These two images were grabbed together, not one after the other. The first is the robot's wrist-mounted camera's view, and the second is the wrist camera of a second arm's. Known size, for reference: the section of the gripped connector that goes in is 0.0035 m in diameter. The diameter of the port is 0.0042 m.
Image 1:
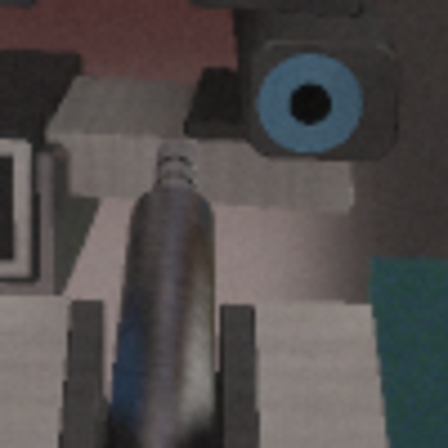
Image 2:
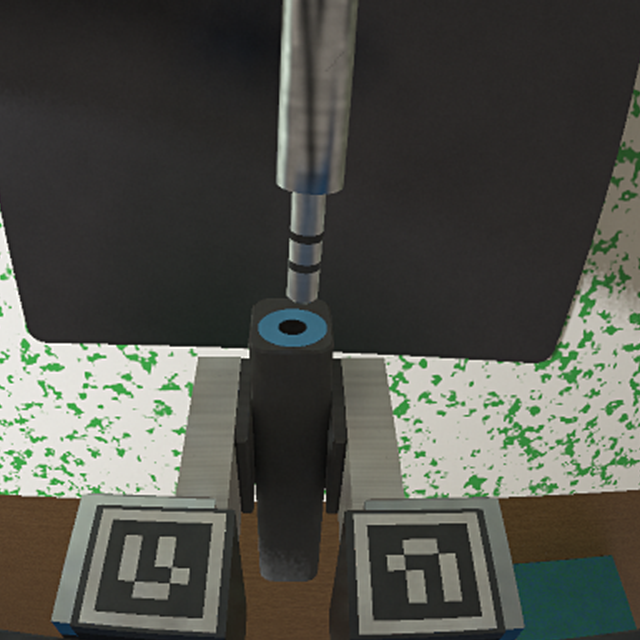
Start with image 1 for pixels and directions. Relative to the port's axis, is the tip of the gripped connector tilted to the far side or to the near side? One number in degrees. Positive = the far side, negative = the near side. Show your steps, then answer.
If it were straight, the gripped connector would be seen about 20° from end-on
It's seen about 23° from end-on
Its tail end leans 23 - 20 = 3° to the far side, so its tip points to the near side
=> -3
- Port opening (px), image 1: (310, 104)
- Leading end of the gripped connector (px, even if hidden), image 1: (176, 154)
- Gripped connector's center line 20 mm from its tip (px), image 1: (170, 258)
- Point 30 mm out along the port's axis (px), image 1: (339, 227)
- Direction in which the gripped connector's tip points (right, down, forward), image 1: [0.06, -0.51, 0.86]
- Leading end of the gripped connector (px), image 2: (301, 298)
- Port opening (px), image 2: (292, 327)
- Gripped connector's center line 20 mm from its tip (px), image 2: (313, 126)
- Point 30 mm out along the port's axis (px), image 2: (291, 117)
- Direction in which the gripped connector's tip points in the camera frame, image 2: [-0.02, 0.75, 0.66]
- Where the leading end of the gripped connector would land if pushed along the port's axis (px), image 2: (300, 381)
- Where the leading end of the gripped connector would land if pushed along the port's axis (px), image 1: (176, 110)
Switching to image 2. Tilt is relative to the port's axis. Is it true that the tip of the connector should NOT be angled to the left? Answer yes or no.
yes
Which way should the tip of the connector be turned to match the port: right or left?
Right
